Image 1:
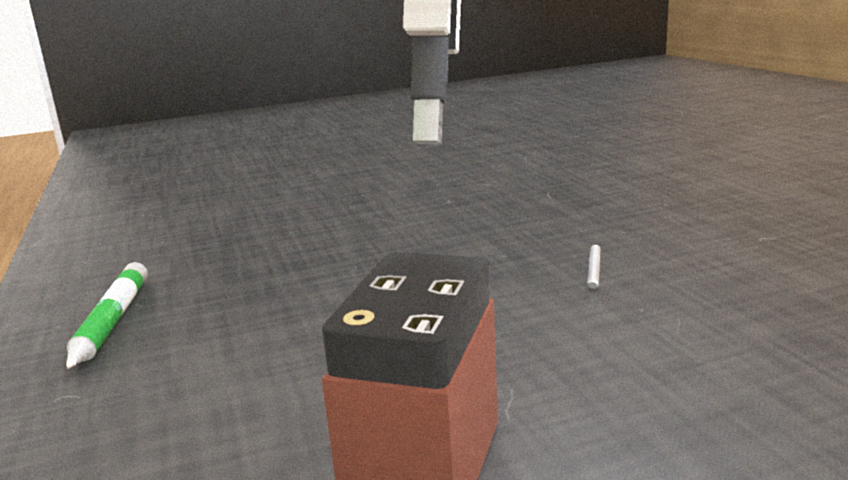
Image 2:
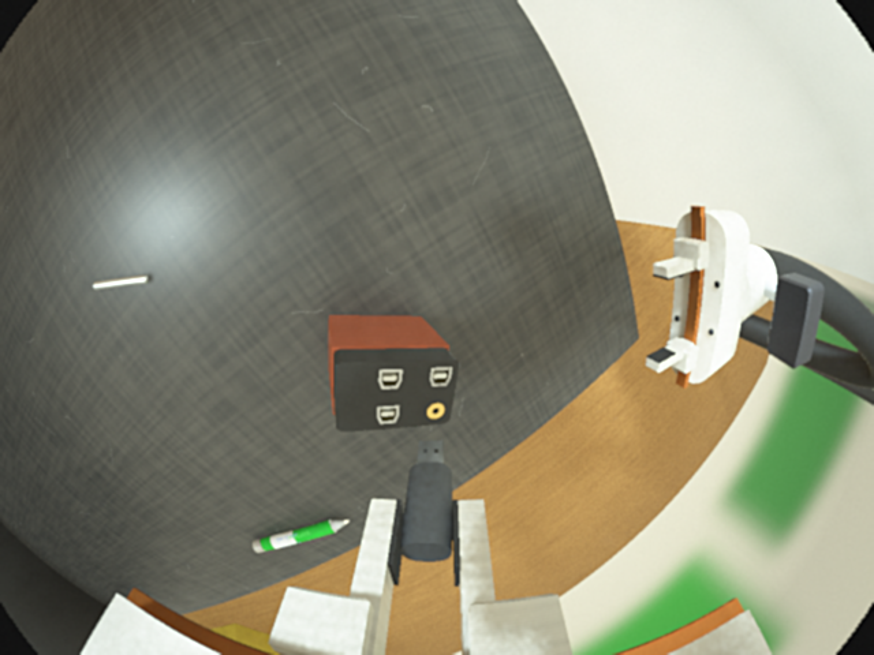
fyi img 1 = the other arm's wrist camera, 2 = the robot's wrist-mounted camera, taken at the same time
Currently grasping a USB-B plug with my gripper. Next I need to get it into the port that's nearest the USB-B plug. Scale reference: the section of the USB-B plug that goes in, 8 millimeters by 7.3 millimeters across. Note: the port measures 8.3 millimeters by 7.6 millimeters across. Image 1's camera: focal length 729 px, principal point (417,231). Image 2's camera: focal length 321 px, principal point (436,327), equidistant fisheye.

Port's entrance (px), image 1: (445,286)
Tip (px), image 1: (427,142)
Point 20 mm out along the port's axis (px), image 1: (441,227)
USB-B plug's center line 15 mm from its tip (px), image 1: (429,90)
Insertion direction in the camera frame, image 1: [0.07, 0.93, 0.36]
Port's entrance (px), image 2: (390,379)
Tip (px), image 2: (431,448)
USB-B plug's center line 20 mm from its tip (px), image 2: (429,491)
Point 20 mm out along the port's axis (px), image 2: (401,402)
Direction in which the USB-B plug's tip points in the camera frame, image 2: [0.02, -0.31, 0.95]
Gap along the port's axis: 47.4 mm
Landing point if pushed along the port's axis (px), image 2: (398,382)
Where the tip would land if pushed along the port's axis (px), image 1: (436,291)

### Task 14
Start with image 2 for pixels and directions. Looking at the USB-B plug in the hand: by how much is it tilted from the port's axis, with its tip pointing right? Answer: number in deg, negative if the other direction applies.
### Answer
19

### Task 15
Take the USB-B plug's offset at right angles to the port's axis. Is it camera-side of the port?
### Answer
No.

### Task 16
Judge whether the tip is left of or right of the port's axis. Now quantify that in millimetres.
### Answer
Right, 2.6 mm

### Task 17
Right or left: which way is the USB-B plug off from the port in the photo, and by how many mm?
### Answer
Right, 2.6 mm

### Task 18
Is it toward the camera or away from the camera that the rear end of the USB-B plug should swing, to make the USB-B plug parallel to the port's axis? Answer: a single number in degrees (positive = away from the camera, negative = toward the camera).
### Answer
9

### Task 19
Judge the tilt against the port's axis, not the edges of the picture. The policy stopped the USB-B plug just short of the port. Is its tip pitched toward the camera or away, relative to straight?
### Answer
Its tip is pitched away from the camera.
